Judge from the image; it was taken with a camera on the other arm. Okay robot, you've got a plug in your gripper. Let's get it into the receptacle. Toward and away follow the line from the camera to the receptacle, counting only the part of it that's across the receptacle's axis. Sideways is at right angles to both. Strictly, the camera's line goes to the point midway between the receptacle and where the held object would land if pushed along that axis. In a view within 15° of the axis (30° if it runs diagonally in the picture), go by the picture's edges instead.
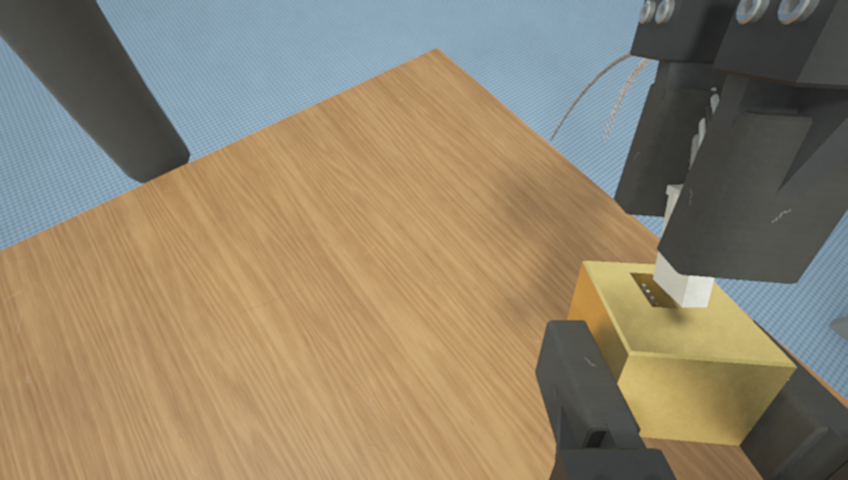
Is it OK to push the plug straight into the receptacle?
No. Swing the plug's rear end 8° to the right and 4° nearer to the camera, pivoting on its tip. Shift the plug 5.0 mm to the left and 0.6 mm further from the camera. Then push it straight in.
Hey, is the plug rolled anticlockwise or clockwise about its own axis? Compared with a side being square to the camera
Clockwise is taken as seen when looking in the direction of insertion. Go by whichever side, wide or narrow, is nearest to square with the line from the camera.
anticlockwise
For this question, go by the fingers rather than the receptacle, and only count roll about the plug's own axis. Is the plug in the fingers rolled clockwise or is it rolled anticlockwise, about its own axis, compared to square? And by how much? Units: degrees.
0°
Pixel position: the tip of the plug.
[677, 293]
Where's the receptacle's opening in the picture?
[652, 289]
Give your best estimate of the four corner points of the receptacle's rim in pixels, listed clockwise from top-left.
[628, 272], [652, 273], [678, 308], [651, 307]
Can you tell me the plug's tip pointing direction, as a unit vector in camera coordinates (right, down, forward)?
[0.06, 0.93, 0.37]
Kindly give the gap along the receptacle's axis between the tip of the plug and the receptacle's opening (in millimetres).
1.7 mm
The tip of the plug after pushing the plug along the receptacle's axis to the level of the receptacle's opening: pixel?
[675, 298]
